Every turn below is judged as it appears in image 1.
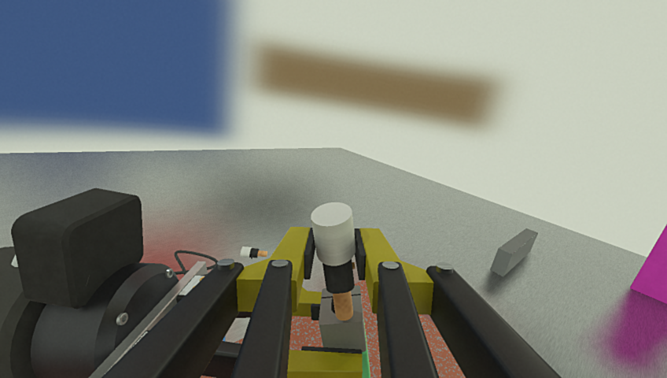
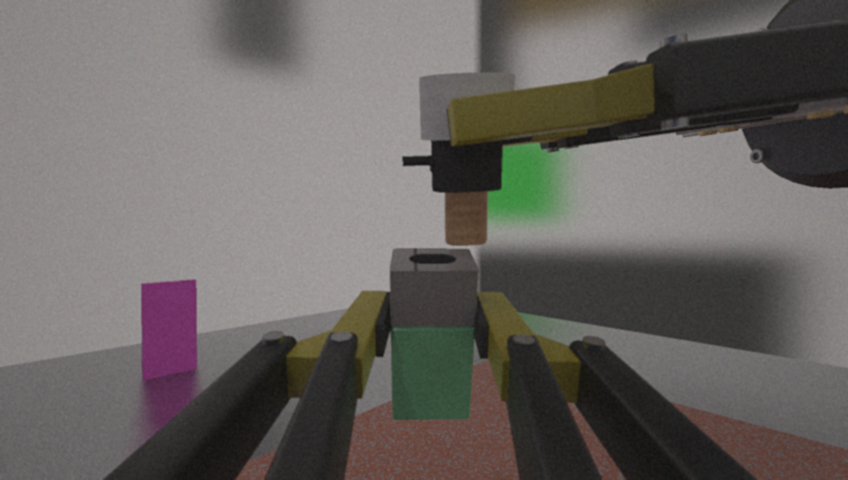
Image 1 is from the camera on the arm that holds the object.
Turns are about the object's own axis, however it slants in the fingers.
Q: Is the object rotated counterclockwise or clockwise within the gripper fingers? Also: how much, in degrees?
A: 0°
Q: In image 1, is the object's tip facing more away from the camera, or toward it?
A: Away
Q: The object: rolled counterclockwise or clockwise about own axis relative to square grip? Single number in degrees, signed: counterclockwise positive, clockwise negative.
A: 0
